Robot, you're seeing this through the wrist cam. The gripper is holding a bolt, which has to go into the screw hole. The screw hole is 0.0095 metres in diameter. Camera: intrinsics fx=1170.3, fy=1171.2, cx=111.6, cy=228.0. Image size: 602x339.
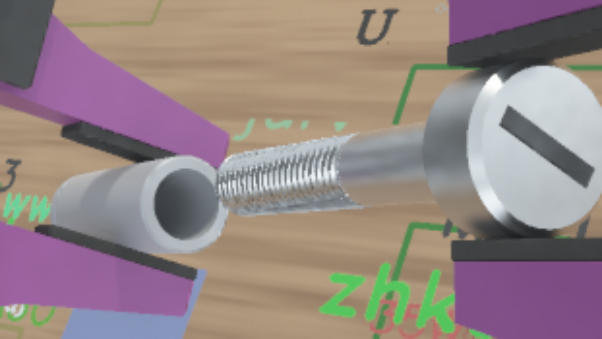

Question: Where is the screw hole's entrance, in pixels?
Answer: (186, 204)

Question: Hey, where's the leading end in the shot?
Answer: (241, 184)

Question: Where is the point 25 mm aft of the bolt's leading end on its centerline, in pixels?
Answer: (352, 171)

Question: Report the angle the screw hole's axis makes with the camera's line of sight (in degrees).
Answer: 26

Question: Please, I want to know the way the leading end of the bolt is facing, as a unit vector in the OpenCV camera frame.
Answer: [-0.37, 0.02, 0.93]

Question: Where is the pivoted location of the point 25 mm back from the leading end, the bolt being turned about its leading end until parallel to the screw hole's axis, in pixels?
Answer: (352, 171)

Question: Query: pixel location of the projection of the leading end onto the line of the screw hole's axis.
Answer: (218, 201)

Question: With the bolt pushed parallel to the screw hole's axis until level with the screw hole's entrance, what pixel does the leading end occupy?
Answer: (207, 188)

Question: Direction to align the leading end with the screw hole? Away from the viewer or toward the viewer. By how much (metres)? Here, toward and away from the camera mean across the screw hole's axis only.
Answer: 0.003 m toward

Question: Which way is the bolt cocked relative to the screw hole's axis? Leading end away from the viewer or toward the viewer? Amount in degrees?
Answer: 0 deg
